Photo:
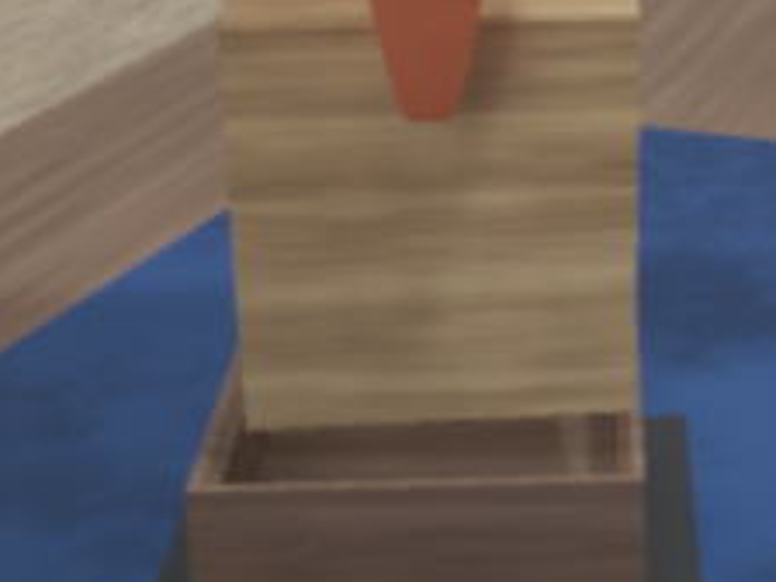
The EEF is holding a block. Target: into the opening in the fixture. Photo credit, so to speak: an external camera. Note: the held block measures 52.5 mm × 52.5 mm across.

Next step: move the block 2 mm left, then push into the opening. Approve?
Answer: Not yet. Tilt the block's back end 10.5 degrees farther from the camera, pivoting on its bottom. Roll it 4.1 degrees clockwise, as seen from its back end. Then make that move, and push it straight in.
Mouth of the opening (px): (431, 390)
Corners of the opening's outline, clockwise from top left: (269, 322), (613, 314), (617, 467), (216, 479)
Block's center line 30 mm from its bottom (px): (434, 141)
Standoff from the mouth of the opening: 11 mm
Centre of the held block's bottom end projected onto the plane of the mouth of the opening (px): (441, 389)
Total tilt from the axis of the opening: 10.5 degrees
